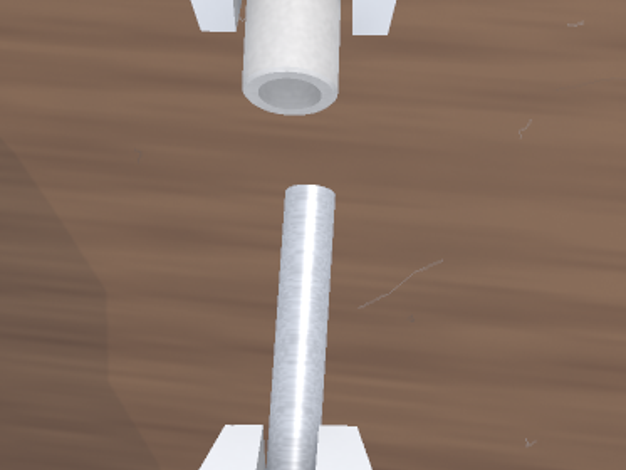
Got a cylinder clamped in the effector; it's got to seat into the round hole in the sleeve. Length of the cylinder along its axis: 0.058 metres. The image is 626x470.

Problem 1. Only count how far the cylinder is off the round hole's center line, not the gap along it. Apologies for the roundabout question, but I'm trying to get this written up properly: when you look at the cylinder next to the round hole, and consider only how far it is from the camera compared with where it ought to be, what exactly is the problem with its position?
It's too far from the camera
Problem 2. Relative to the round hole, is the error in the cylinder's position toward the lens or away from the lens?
Away from the lens
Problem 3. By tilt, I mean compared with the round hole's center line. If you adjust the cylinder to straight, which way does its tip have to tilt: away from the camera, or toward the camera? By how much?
Away from the camera, 2 degrees
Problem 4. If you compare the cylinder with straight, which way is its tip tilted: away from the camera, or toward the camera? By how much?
Toward the camera, 2 degrees
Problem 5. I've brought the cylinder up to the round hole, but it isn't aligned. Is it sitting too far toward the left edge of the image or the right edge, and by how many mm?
The right edge, 3 mm
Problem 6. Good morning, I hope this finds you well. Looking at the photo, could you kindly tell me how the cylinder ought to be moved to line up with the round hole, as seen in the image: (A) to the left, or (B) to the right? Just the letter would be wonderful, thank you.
A
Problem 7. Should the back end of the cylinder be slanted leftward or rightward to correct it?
It should be slanted rightward.
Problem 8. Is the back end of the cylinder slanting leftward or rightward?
It slants leftward.
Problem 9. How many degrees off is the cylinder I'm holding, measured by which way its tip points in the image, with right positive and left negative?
2°
